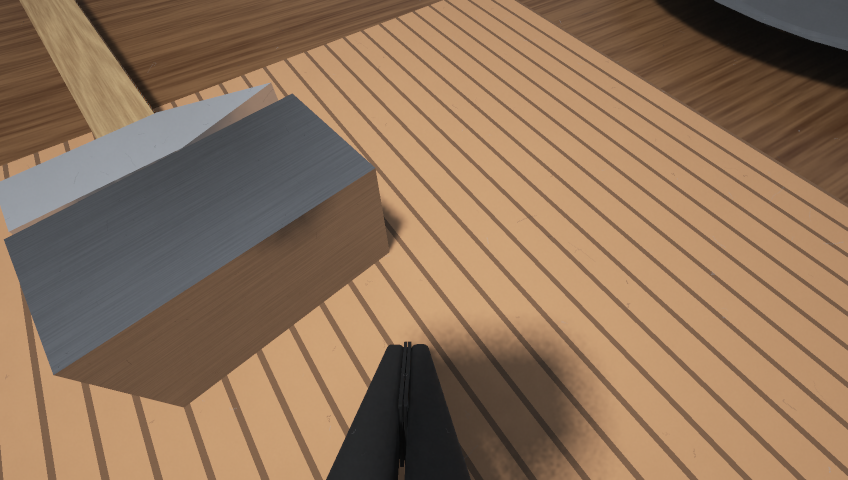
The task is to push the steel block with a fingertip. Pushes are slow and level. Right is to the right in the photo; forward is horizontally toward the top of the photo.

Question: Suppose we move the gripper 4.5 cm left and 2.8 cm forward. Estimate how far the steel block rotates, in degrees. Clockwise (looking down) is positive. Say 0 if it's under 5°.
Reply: 0
